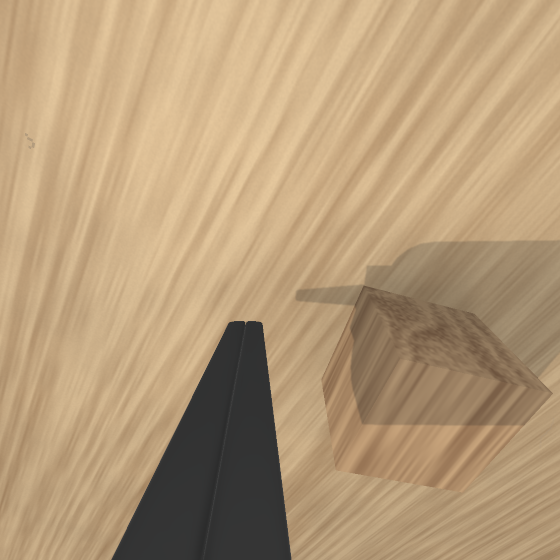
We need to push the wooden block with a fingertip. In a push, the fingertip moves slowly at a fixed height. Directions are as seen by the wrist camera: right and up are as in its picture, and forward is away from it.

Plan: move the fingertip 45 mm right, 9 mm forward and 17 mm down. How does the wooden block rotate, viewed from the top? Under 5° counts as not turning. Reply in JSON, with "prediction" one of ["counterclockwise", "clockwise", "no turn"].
{"prediction": "no turn"}

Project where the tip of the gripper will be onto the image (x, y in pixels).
(379, 373)

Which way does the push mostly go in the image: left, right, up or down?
right

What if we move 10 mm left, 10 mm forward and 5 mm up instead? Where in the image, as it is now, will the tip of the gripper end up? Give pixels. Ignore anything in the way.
(220, 306)

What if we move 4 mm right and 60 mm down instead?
(258, 516)
